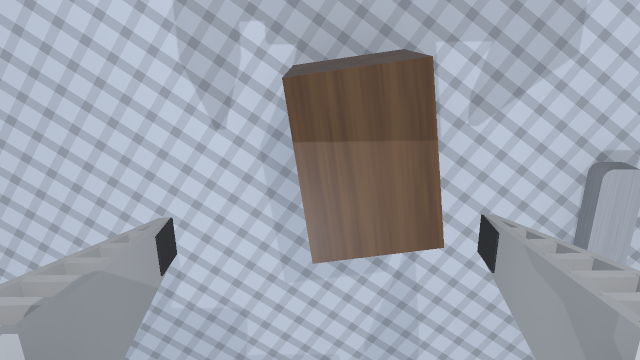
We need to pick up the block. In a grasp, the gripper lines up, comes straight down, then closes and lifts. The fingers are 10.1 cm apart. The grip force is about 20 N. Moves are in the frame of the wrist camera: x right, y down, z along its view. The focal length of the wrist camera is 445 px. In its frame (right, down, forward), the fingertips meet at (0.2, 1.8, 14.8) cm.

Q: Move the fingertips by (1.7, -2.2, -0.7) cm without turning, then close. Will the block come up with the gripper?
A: No

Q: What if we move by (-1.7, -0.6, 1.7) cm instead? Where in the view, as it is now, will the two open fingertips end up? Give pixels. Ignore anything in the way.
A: (144, 214) and (417, 211)

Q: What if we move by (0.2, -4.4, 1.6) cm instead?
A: (194, 112) and (468, 109)

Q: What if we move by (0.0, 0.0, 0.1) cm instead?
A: (175, 235) and (478, 232)
